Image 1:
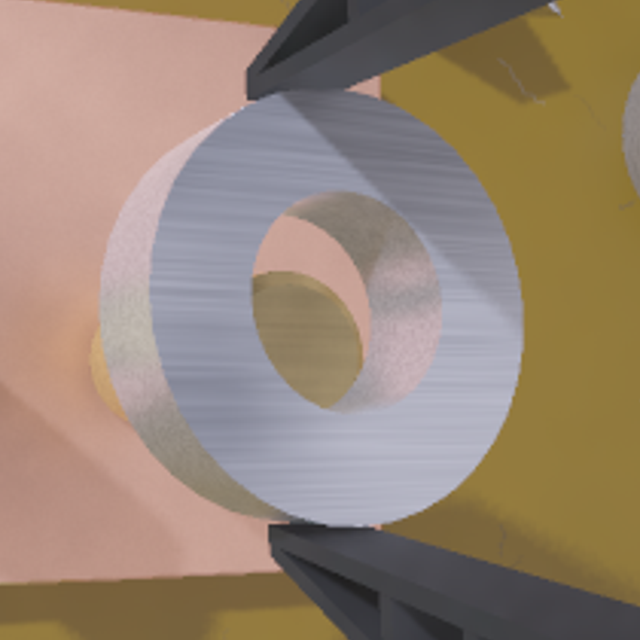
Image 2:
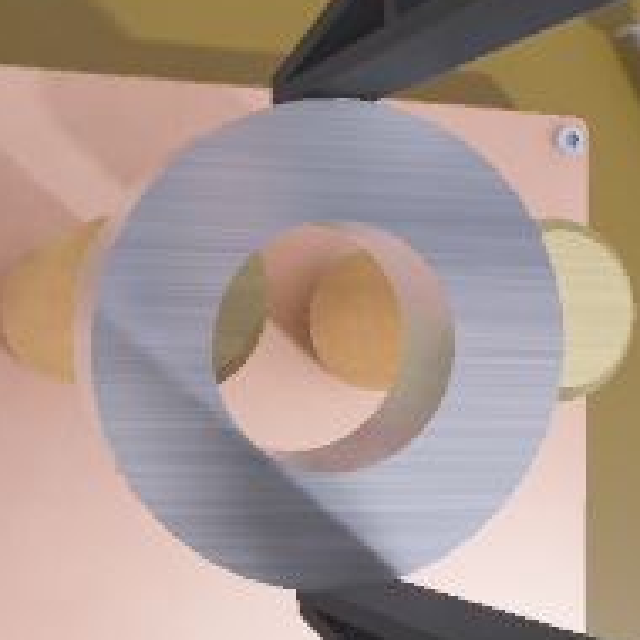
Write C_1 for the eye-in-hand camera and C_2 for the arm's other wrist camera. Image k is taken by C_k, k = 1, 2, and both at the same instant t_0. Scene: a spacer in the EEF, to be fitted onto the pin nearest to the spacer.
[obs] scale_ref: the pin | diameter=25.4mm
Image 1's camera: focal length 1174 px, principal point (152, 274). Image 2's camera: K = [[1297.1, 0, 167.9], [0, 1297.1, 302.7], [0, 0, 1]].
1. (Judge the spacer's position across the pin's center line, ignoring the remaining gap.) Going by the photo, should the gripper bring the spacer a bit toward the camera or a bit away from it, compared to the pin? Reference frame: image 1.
A bit away from the camera, 8.4 mm.
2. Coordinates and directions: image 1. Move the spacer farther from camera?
Yes
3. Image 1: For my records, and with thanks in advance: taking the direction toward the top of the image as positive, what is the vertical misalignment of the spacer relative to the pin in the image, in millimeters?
+5.8 mm
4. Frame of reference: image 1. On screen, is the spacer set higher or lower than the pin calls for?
higher
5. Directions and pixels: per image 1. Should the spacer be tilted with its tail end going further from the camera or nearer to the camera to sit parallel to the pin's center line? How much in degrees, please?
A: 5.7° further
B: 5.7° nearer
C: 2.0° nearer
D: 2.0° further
B
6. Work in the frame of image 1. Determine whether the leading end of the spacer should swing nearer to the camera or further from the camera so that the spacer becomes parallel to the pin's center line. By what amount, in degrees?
5.7° further
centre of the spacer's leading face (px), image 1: (284, 316)
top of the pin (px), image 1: (290, 359)
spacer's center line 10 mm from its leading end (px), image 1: (328, 306)
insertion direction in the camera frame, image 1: [-0.32, 0.07, 0.94]
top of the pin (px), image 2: (179, 294)
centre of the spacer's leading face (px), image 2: (294, 337)
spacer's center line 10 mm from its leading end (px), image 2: (321, 343)
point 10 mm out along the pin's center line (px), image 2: (205, 290)
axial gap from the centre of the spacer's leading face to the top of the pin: 16.3 mm
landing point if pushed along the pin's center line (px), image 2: (245, 338)
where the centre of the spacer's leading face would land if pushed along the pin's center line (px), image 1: (234, 320)
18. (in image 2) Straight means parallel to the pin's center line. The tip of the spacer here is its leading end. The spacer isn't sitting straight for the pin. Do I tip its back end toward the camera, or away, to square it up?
Away
